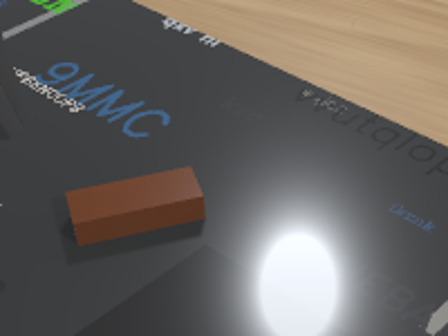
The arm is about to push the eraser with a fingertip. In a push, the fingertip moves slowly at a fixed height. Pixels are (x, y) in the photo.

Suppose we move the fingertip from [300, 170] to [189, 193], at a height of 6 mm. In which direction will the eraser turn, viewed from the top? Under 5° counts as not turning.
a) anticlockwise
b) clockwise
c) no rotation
c

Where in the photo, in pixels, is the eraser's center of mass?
[135, 205]

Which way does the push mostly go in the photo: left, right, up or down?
left
